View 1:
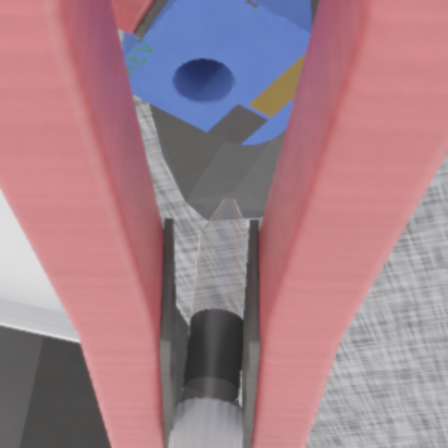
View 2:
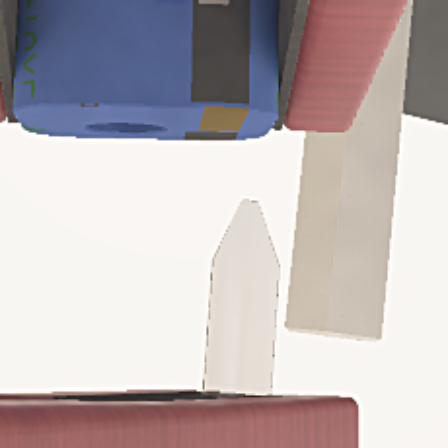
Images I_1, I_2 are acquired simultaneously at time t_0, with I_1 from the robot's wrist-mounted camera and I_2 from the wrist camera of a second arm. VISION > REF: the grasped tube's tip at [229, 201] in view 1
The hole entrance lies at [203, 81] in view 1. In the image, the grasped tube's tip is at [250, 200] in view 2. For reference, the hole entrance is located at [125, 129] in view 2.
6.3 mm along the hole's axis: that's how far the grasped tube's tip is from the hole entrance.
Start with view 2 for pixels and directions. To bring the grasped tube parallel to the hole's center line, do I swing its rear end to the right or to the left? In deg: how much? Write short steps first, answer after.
Leading end at [250, 200]
20 mm back along its center line: [238, 374]
If it were straight, that would be at [248, 375]
The difference has a component of 9.9 px to the left
At about 8.66 px/mm, that's 9.9 / 8.66 = 1.1 mm
Its rear end leans asin(1.1 / 20) = 3° that way, so its leading end points to the right
So: 3 deg right
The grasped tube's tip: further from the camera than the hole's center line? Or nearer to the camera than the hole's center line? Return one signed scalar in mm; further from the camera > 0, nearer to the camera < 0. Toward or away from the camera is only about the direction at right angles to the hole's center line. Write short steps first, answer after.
View 2: leading end at [250, 200], hole at [125, 129]
View 1: leading end at [229, 201], hole at [203, 81]
Let g be the gap along the axis, d the offset away from view 2's camera, and s the offset to the right in view 2
s ≈ 14.3 mm
In view 2 it looks 8.1 mm out along the axis: 0.99 g + 0.14 d - 0.01 s = 8.1
In view 1 it looks 4.4 mm across the axis (right is positive): -0.54 d + 0.84 s = 4.4
Solving: g = 6.3 mm, d = 14.1 mm
So: 14.1
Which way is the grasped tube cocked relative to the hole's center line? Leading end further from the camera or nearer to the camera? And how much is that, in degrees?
2 deg nearer
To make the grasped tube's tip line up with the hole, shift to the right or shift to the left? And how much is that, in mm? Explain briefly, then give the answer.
Leading end at [250, 200], hole at [125, 129]
Gap along the axis ≈ 6.3 mm
Pushed straight in, it lands at [250, 147]
Its miss has a component of 125.2 px to the right
Scale that way ≈ 8.73 px/mm
Offset = 125.2 / 8.73 = 14.3 mm
So: 14.3 mm left
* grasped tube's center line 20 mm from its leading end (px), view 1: [218, 309]
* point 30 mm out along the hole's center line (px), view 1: [199, 252]
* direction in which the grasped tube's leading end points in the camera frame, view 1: [0.08, -0.86, 0.51]
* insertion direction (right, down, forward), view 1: [0.01, -0.86, 0.51]
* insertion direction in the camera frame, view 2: [0.02, -0.98, 0.22]
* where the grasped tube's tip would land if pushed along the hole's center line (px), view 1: [229, 170]
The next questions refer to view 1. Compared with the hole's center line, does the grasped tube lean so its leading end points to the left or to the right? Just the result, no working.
right
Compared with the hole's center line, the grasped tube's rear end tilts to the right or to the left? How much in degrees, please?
4 deg left
